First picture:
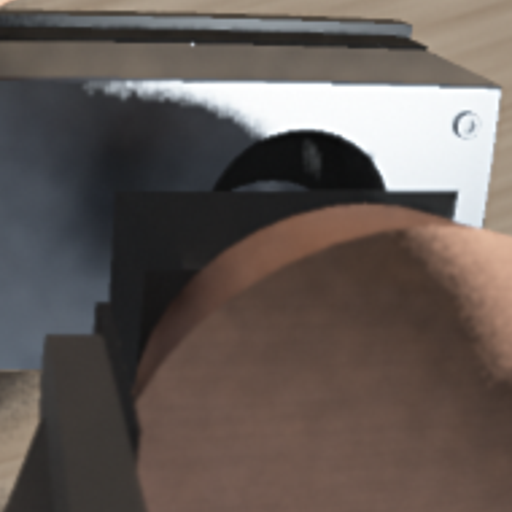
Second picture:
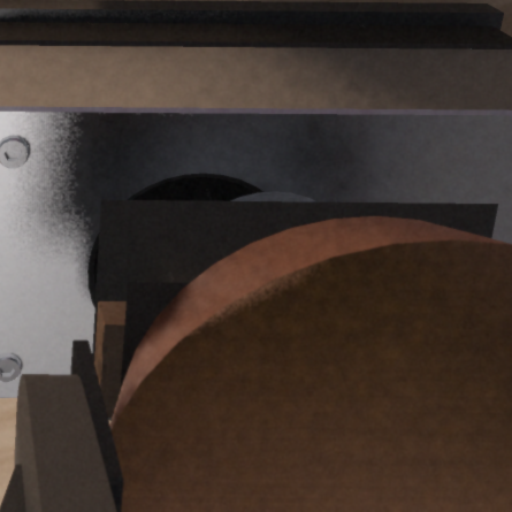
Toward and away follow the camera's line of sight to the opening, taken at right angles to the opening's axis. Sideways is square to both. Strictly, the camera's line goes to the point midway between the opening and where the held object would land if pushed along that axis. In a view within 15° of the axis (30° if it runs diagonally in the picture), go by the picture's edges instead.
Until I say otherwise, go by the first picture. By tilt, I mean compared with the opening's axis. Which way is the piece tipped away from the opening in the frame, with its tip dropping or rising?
rising
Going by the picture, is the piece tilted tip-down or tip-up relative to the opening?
tip-up
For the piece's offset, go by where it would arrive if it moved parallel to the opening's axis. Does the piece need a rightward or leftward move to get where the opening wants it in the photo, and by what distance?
Rightward, 6.9 mm
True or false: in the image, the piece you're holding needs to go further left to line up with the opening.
False
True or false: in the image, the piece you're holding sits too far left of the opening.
True
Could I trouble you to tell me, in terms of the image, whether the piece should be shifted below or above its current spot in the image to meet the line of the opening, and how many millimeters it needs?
Above, 2.3 mm
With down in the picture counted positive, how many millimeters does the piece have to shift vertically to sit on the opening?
-2.3 mm
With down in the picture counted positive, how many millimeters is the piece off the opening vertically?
2.3 mm
